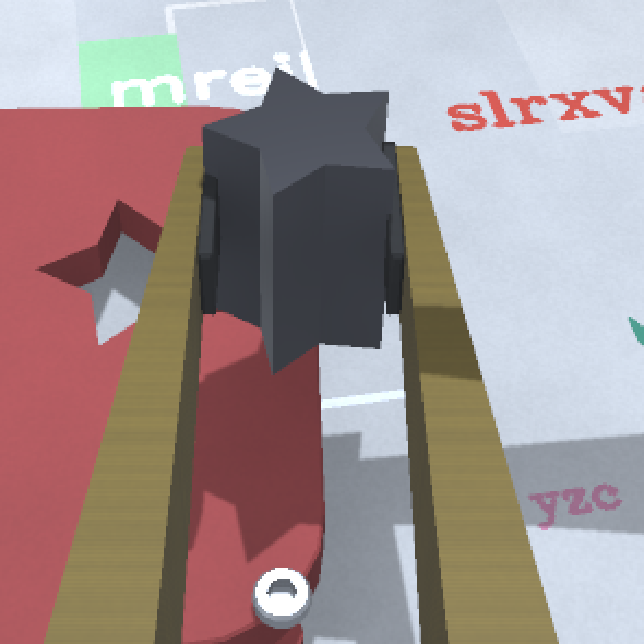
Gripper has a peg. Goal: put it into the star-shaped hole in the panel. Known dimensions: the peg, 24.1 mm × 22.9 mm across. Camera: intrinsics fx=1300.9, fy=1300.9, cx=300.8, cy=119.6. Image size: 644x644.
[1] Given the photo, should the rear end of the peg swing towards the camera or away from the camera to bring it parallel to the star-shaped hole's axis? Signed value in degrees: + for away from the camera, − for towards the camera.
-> 0

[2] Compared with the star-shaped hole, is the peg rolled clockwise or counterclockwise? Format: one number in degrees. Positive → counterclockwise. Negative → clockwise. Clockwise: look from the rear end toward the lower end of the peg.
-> -1

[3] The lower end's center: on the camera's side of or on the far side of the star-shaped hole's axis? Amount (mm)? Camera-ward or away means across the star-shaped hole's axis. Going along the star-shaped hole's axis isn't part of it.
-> 18.0 mm to the camera's side

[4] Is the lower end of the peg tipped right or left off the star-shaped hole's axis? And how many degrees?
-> 1° left
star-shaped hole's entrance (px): (141, 267)
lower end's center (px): (302, 306)
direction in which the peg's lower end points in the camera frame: [-0.02, 0.77, 0.64]
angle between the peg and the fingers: 90°
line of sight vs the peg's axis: 42°
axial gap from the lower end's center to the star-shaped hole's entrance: 8.9 mm
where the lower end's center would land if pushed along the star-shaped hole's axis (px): (302, 349)
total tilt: 1°
